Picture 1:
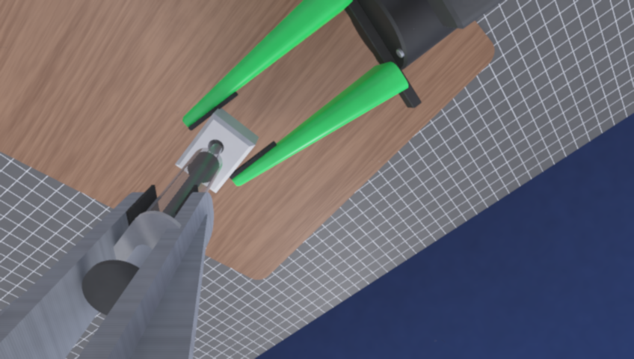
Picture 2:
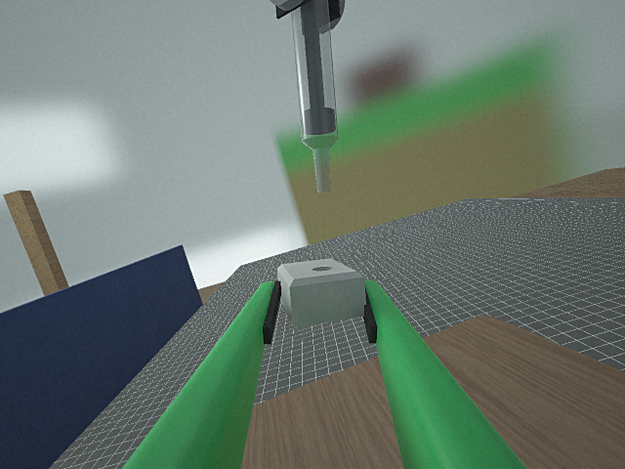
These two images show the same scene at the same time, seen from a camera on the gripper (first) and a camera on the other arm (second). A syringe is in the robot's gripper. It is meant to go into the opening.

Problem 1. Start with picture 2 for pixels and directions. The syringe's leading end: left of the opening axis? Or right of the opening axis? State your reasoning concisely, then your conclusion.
Tip at (324, 192), opening at (322, 268)
Gap along the axis ≈ 28.3 mm
Pushed straight in, it lands at (330, 274)
Its miss has a component of 7.3 px right
Scale that way ≈ 2.74 px/mm
Offset = 7.3 / 2.74 = 2.7 mm
=> Right

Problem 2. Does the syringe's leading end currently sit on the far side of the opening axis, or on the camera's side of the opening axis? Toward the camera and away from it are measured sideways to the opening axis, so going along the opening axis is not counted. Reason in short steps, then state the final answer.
Picture 2: tip at (324, 192), opening at (322, 268)
Picture 1: tip at (216, 148), opening at (215, 147)
Let g be the gap along the axis, d the offset away from picture 2's camera, and s the offset to the right in picture 2
s ≈ 2.6 mm
In picture 2 it looks 25.5 mm out along the axis: 0.98 g + 0.19 d = 25.5
In picture 1 it looks 0.2 mm out along the axis: 0.4 g + 0.88 d - 0.25 s = 0.2
Solving: g = 28.3 mm, d = -11.9 mm
=> Camera's side

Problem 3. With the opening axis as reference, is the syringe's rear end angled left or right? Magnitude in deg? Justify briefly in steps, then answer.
Tip at (324, 192)
50 mm back along its center line: (311, 36)
If it were straight, that would be at (312, 37)
The difference has a component of 0.4 px left
At about 3.09 px/mm, that's 0.4 / 3.09 = 0.1 mm
Its rear end leans asin(0.1 / 50) = 0° that way
=> 0°

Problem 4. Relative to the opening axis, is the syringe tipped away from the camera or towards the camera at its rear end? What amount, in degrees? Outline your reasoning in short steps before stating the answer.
If it were straight, the syringe would be seen about 93° from end-on
It's seen about 92° from end-on
Its rear end leans 93 - 92 = 1° towards the camera, so its tip points away from the camera
=> Towards, 1°

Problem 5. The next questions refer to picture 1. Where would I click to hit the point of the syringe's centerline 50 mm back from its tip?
(183, 196)

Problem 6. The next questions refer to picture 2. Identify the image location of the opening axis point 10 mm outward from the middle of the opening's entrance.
(320, 242)

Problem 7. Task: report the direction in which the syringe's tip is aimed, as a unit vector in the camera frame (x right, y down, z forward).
[0.08, 0.99, 0.10]

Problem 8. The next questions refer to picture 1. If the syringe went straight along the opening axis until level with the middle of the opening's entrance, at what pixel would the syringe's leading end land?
(229, 130)
